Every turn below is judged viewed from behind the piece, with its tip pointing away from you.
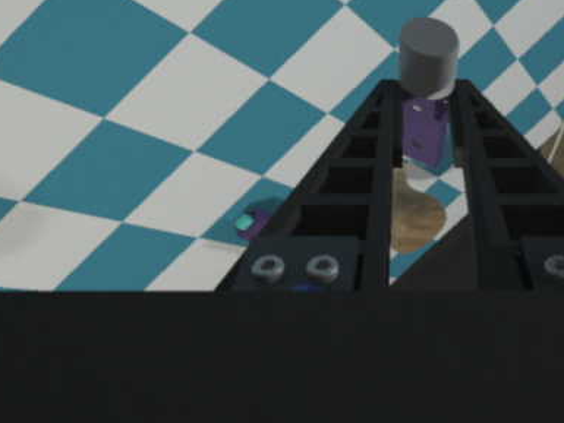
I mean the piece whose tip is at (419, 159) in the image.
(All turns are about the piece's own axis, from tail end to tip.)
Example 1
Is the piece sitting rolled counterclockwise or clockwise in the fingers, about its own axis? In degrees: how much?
clockwise, 27°
